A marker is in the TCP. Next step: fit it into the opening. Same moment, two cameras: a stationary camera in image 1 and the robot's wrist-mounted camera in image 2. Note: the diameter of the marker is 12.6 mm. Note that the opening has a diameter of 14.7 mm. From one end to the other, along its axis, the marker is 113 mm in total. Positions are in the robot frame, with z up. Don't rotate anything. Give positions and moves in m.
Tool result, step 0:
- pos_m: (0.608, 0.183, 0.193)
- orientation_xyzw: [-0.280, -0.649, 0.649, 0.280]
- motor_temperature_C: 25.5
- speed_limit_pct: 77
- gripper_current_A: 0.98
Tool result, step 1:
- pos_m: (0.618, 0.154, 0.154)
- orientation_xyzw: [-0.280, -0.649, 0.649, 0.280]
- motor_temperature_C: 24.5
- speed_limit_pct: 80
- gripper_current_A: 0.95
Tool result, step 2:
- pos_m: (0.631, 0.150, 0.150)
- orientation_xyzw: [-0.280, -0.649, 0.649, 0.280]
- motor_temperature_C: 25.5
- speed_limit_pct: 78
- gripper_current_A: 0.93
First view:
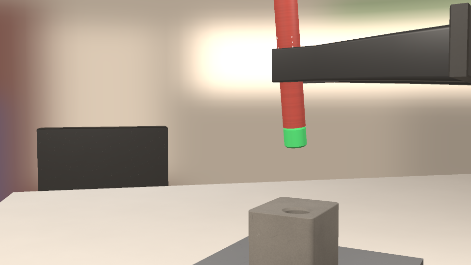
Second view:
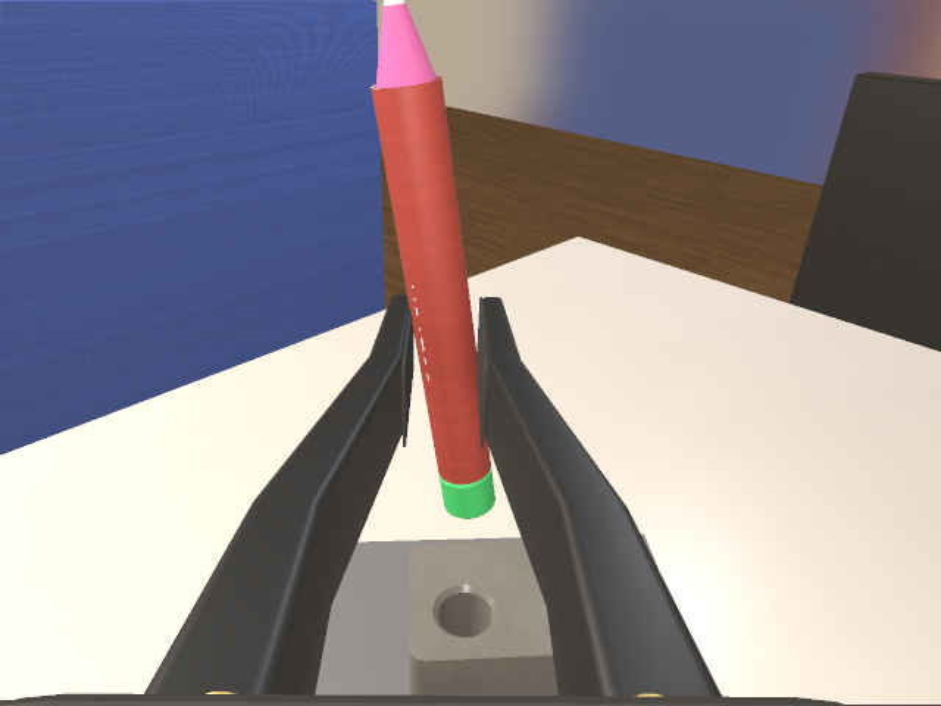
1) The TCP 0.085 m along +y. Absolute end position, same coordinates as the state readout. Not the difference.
(0.631, 0.235, 0.150)
